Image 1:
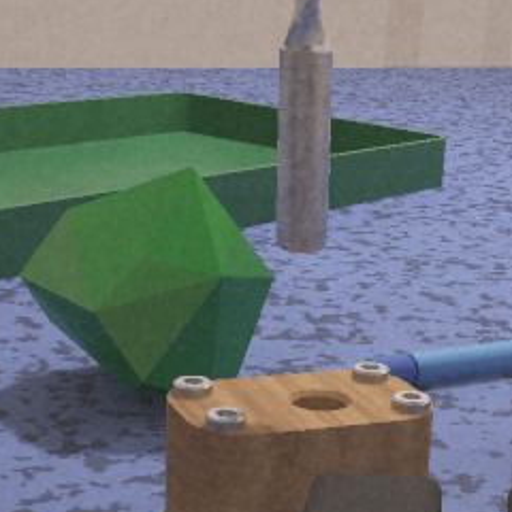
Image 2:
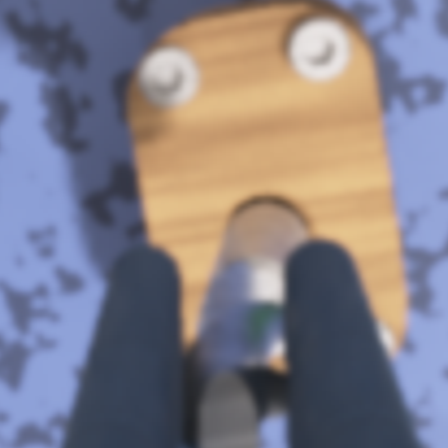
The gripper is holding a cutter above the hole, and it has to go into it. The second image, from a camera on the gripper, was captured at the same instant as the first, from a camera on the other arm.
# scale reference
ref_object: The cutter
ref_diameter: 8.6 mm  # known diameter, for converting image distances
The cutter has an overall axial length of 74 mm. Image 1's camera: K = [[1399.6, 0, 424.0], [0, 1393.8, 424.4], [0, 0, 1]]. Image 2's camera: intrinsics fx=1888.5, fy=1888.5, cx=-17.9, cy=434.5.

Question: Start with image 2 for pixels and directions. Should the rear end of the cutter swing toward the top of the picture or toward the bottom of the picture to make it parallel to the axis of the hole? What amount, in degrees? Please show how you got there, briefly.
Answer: Leading end at (265,243)
50 mm back along its center line: (244,351)
If it were straight, that would be at (230,363)
The difference has a component of 12.4 px toward the top of the picture
At about 12.69 px/mm, that's 12.4 / 12.69 = 1.0 mm
Its rear end leans asin(1.0 / 50) = 1° that way, so its leading end points toward the bottom of the picture
Final answer: 1° down
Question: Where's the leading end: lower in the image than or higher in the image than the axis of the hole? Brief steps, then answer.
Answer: Leading end at (265,243), hole at (265,237)
Gap along the axis ≈ 27.0 mm
Pushed straight in, it lands at (277,200)
Its miss has a component of 37.3 px toward the top of the picture
Scale that way ≈ 8.6 px/mm
Offset = 37.3 / 8.6 = 4.3 mm
Final answer: higher
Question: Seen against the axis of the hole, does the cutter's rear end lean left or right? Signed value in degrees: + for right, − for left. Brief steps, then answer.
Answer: Leading end at (265,243)
50 mm back along its center line: (244,351)
If it were straight, that would be at (230,363)
The difference has a component of 13.6 px right
At about 13.17 px/mm, that's 13.6 / 13.17 = 1.0 mm
Its rear end leans asin(1.0 / 50) = 1° that way, so its leading end points left
Final answer: 1
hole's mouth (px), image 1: (319,399)
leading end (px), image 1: (301,248)
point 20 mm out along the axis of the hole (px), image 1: (325,290)
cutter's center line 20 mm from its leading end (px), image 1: (304,128)
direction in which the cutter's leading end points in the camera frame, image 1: [-0.05, 0.94, 0.33]
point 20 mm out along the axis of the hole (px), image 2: (255,271)
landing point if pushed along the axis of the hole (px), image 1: (294,397)
